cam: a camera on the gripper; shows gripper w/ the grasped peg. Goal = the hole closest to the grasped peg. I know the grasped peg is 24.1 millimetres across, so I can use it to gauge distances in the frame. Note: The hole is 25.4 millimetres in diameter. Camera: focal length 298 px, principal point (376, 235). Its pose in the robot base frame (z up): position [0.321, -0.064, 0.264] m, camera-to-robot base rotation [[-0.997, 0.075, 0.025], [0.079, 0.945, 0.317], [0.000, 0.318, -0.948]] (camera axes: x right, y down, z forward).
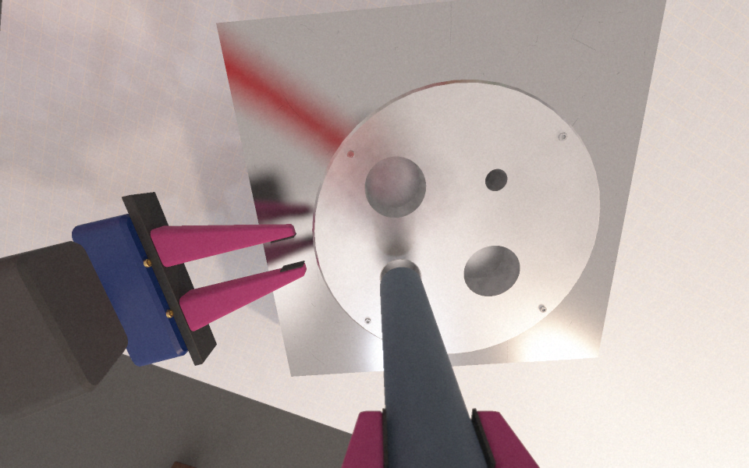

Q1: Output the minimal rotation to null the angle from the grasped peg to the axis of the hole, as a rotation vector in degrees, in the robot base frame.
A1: [-1, 1, 0]
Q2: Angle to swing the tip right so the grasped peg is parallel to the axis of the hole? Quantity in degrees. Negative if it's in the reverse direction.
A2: +1
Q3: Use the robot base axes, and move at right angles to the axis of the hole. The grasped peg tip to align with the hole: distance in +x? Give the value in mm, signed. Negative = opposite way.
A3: -1.1
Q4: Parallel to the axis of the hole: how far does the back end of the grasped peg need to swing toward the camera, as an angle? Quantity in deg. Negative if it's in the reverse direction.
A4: -1
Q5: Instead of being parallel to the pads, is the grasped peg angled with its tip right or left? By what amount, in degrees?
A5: 0°
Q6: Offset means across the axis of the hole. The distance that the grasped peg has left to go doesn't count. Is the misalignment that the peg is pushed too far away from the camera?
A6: No
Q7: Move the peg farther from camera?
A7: Yes
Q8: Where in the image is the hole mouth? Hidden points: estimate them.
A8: (400, 278)
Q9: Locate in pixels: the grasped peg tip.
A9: (401, 286)
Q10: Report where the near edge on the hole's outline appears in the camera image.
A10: (397, 260)
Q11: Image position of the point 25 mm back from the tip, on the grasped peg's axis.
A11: (405, 310)
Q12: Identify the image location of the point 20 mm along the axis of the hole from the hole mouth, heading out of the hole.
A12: (403, 294)
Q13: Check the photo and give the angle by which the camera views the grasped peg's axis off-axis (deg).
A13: 27
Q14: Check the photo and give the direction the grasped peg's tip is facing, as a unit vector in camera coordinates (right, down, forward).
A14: [-0.01, -0.30, 0.96]
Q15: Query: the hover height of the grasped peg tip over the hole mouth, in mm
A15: 22.1
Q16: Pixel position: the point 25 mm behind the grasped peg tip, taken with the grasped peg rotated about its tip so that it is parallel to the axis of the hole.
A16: (405, 311)
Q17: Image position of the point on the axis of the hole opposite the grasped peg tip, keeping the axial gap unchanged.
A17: (403, 295)
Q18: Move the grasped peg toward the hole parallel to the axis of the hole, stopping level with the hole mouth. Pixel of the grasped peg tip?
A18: (398, 270)
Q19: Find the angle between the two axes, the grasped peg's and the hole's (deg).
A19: 1
